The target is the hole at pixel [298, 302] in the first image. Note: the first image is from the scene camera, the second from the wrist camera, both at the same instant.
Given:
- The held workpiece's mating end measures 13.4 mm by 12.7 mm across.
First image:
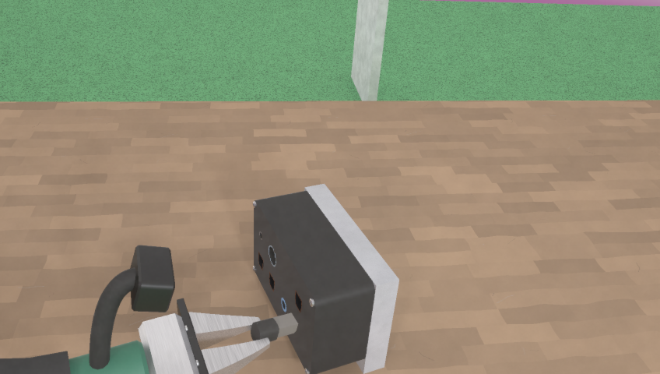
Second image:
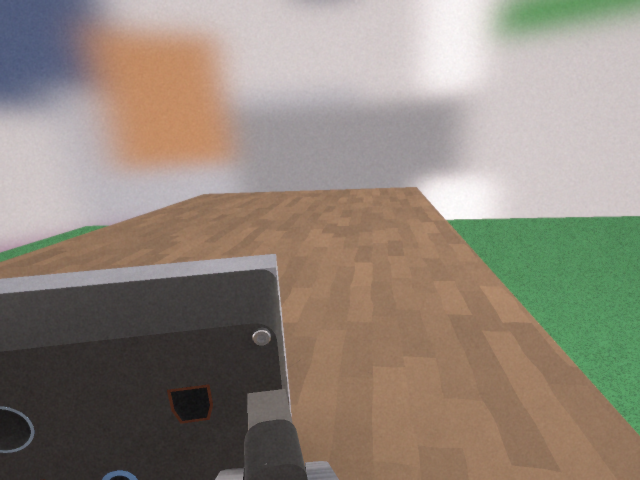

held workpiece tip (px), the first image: [293, 323]
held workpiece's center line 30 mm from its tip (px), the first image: [260, 332]
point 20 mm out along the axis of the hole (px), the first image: [277, 307]
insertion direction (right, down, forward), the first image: [0.91, -0.17, 0.38]
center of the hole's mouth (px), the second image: [191, 404]
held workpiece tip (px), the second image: [266, 408]
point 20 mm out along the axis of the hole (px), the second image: [177, 449]
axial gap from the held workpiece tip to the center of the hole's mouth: 16.9 mm
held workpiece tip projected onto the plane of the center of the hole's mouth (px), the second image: [267, 376]
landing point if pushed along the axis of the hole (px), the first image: [312, 318]

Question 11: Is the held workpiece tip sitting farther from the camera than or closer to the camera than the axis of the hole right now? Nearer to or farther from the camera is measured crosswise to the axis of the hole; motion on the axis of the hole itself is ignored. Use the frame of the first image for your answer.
closer

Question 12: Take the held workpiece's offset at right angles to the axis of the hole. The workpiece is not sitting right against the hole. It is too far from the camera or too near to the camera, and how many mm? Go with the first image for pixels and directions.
Too near to the camera, by 26.7 mm.

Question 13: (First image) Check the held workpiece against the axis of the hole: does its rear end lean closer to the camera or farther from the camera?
closer

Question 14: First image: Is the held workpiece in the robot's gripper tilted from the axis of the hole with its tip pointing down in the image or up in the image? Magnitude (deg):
down, 1°

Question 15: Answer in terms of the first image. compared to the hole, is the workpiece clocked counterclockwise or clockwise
clockwise

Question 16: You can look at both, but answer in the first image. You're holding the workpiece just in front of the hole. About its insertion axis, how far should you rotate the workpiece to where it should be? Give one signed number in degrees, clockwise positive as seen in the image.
-5°

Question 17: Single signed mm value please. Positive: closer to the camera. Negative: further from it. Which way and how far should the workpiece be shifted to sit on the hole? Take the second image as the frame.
-16.6

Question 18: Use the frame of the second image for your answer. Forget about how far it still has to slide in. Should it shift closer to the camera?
No
